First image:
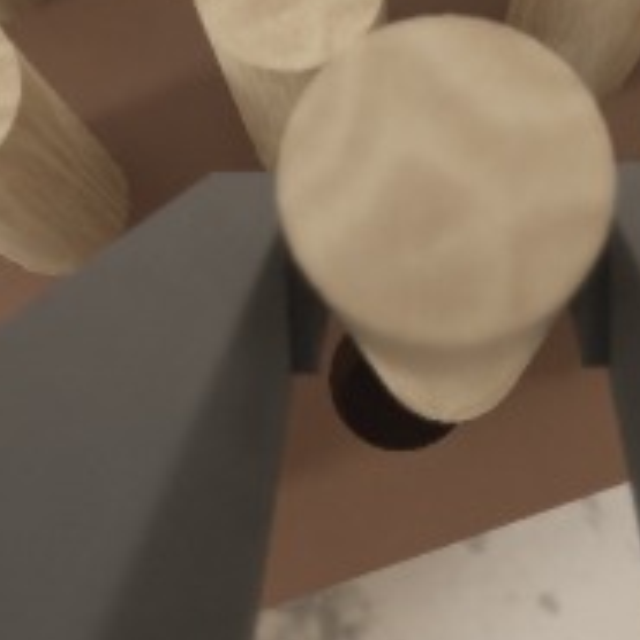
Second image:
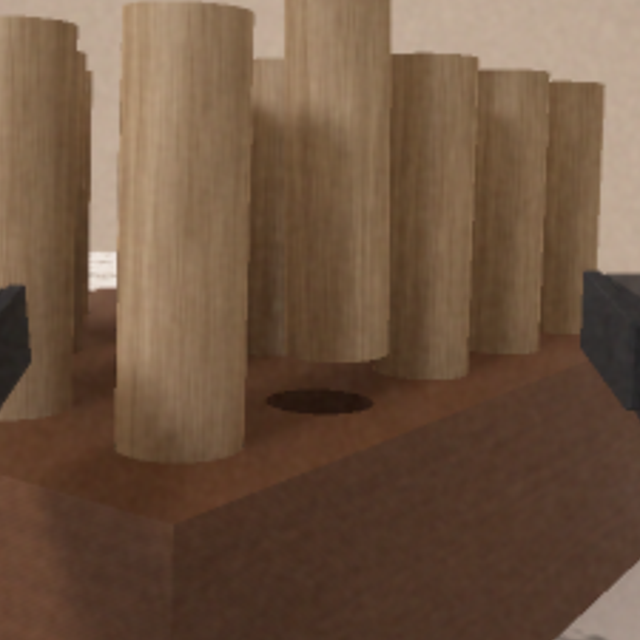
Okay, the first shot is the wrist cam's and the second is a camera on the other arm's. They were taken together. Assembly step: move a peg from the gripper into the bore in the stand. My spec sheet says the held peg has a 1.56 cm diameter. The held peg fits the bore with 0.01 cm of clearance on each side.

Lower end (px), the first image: (450, 346)
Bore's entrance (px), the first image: (401, 378)
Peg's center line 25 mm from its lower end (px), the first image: (449, 324)
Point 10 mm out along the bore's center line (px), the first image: (401, 371)
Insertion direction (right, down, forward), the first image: [-0.04, 0.25, 0.97]
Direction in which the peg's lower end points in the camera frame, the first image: [-0.01, 0.25, 0.97]
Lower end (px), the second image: (336, 351)
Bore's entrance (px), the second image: (319, 401)
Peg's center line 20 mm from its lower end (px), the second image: (337, 219)
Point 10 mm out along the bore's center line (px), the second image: (321, 333)
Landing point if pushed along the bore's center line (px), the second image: (335, 393)
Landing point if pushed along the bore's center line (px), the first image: (448, 351)
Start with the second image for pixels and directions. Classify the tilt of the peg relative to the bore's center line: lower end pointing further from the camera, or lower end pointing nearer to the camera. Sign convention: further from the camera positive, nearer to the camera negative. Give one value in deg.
1
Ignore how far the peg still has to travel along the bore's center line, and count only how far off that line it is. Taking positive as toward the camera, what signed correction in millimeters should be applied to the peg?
+5 mm
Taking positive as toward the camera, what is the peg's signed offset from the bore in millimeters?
-5 mm
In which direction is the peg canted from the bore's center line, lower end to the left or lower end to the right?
Right
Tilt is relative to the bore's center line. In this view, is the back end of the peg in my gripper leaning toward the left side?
Yes
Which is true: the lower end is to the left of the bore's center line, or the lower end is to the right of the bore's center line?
Right
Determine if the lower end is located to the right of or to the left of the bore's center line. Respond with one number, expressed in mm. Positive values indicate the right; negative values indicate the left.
2
